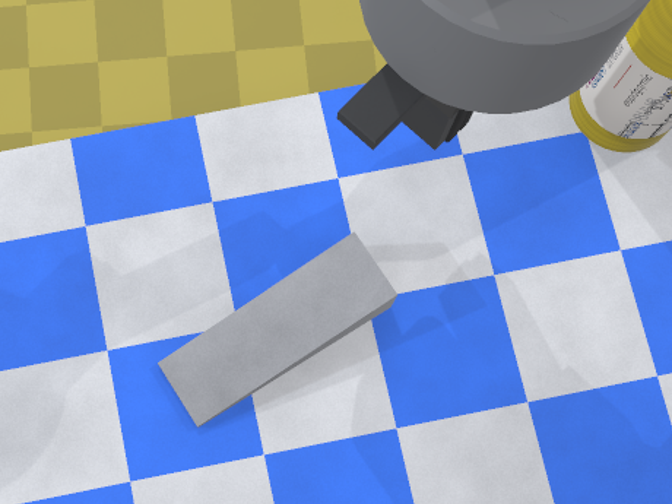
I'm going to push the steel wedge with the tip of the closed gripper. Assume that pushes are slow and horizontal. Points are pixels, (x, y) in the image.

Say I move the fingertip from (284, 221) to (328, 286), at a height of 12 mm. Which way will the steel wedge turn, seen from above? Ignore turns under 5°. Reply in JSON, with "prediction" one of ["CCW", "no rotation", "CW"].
{"prediction": "CW"}
